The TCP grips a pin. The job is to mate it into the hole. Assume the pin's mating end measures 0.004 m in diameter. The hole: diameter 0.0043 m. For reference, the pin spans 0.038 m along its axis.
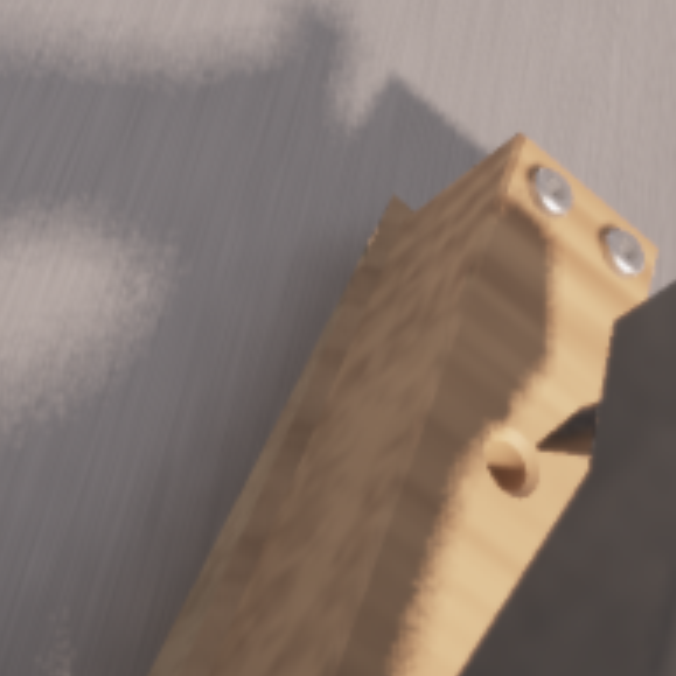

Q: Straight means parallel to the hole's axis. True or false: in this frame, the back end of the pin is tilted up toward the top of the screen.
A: False
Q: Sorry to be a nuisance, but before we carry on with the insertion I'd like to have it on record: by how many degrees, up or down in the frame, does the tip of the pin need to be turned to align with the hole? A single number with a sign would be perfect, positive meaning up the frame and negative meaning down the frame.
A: -10°
